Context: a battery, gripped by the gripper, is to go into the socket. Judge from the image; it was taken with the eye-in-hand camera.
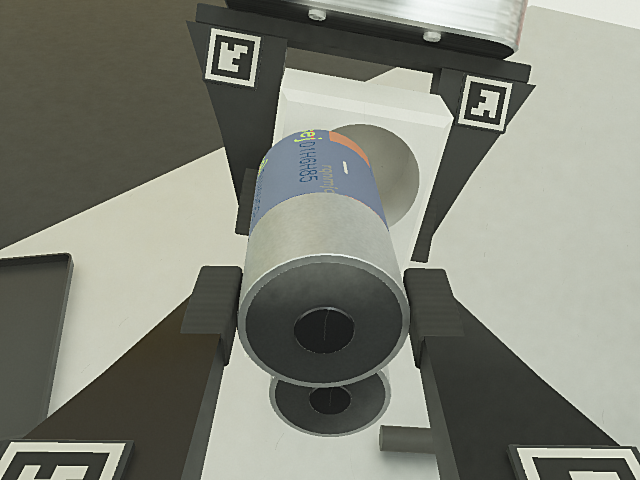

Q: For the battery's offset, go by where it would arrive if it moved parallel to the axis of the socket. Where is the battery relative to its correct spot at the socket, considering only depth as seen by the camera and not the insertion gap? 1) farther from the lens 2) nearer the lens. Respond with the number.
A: 2
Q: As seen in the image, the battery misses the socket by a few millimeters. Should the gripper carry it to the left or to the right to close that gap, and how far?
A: To the right, 12.2 mm
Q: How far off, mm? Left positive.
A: 12.2 mm
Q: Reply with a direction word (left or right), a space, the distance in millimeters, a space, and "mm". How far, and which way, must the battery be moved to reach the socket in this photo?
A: right 12.2 mm
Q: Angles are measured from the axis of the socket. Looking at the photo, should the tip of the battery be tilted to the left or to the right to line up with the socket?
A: To the right.
